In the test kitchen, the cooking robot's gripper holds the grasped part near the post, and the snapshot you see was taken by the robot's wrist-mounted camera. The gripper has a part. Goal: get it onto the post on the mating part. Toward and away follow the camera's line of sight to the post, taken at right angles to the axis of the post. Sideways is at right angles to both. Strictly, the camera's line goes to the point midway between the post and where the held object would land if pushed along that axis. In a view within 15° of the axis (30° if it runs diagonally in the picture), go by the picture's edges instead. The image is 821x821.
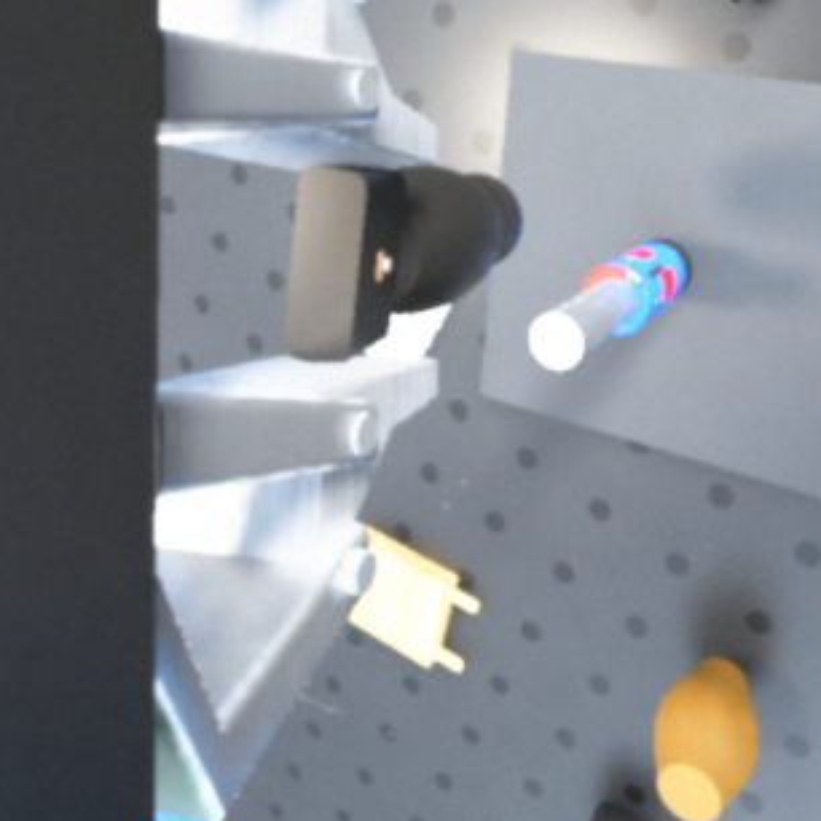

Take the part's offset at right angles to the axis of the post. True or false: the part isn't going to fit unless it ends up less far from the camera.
True
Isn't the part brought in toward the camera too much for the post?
No
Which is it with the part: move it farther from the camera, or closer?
Move it closer to the camera, 2.2 mm.
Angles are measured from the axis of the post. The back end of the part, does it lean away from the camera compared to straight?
No
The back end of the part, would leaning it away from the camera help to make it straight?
Yes
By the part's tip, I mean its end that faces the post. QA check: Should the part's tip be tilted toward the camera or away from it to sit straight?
The tip should be tilted 14° toward the camera.
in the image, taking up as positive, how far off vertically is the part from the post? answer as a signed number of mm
+33.3 mm
